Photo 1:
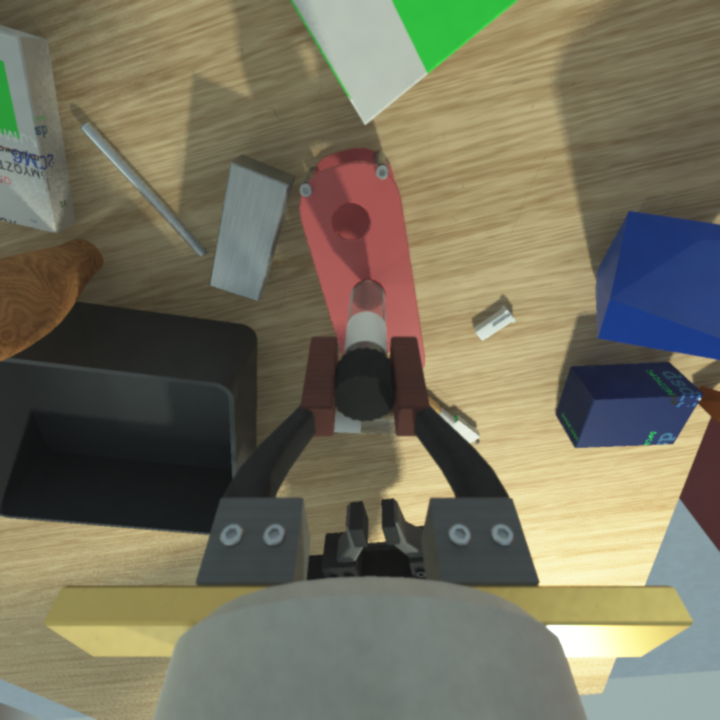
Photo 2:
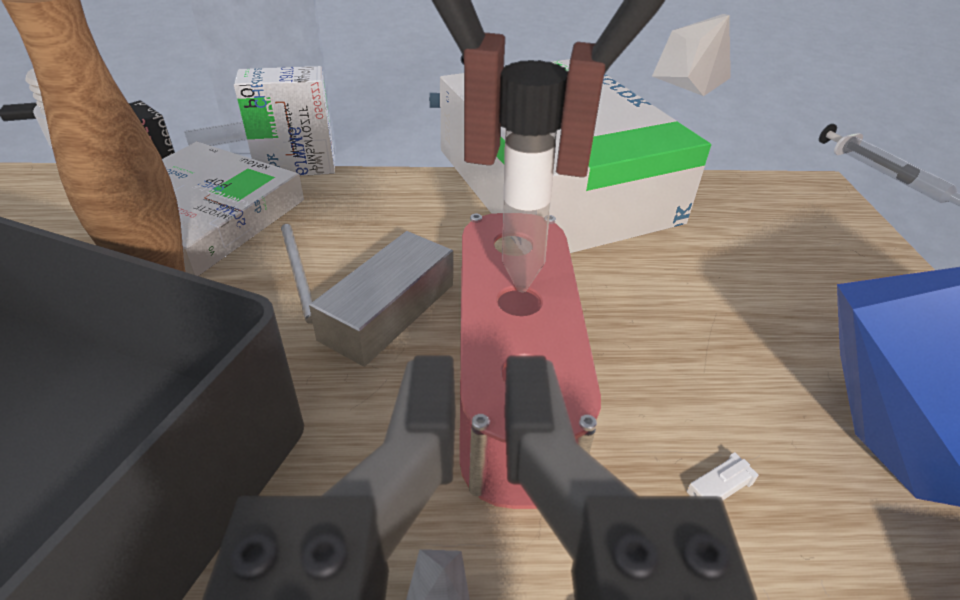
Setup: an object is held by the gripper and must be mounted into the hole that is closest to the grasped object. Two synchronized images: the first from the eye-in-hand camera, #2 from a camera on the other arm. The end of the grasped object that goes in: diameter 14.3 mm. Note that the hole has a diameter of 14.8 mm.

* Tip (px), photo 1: (368, 283)
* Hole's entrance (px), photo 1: (368, 294)
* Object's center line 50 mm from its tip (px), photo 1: (365, 350)
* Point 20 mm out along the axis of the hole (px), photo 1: (368, 317)
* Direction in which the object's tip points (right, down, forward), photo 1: [0.03, -0.60, 0.80]
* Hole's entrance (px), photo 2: (519, 300)
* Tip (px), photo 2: (521, 288)
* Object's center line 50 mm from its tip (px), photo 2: (529, 156)
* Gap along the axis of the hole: 0.4 mm
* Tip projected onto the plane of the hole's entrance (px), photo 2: (521, 289)
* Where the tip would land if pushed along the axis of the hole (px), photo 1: (368, 283)
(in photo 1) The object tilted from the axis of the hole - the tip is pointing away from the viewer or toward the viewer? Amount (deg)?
Toward, 1°
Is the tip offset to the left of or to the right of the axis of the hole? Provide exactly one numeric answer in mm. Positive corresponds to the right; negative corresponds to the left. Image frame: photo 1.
0.2
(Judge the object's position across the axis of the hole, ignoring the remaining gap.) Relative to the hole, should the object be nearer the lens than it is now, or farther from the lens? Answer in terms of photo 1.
Farther
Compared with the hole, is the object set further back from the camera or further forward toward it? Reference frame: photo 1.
Further forward
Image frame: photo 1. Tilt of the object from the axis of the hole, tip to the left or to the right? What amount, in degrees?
Right, 2°
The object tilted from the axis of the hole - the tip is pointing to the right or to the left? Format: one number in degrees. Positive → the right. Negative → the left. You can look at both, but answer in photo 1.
2
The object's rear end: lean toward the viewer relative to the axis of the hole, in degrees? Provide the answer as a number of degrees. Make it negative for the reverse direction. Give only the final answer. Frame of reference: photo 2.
1
